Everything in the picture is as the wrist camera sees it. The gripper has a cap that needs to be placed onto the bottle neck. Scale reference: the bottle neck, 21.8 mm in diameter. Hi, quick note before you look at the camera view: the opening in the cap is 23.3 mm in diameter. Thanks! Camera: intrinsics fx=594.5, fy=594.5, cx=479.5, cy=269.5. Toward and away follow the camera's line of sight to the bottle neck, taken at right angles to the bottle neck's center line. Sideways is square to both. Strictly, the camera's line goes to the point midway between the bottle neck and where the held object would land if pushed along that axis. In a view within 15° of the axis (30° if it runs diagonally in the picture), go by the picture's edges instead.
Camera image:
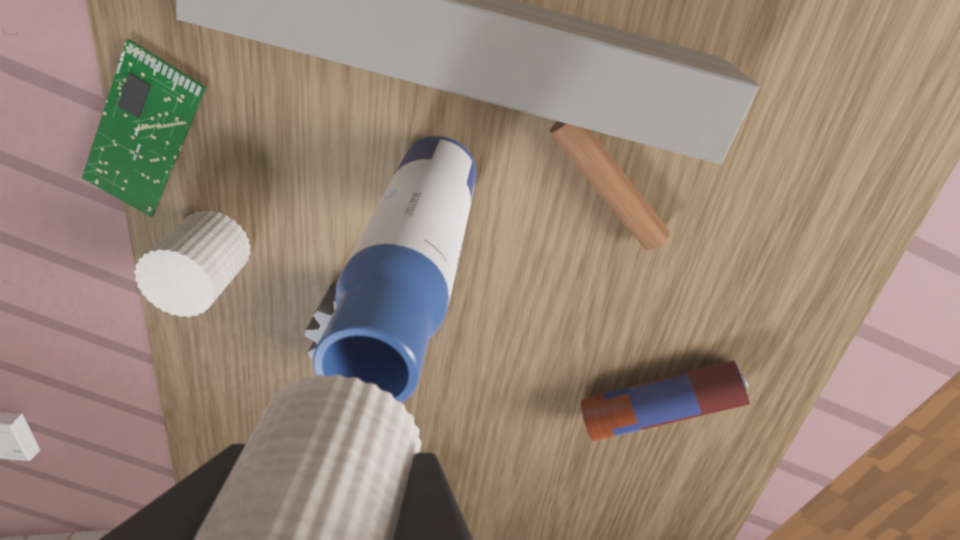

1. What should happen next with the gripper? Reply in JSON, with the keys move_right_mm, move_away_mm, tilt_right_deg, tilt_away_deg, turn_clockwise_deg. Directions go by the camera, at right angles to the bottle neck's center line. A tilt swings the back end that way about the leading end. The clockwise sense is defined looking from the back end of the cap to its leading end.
{"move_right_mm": -0.2, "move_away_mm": 0.2, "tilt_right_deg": 0, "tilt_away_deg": 0, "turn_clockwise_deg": 0}
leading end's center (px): (343, 434)
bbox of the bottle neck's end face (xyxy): [314, 329, 416, 408]
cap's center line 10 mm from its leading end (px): (325, 480)
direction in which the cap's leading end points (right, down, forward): [0.08, -0.51, 0.86]
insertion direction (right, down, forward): [0.08, -0.51, 0.86]
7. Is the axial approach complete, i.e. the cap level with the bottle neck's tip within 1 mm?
no
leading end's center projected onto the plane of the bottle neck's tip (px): (366, 370)
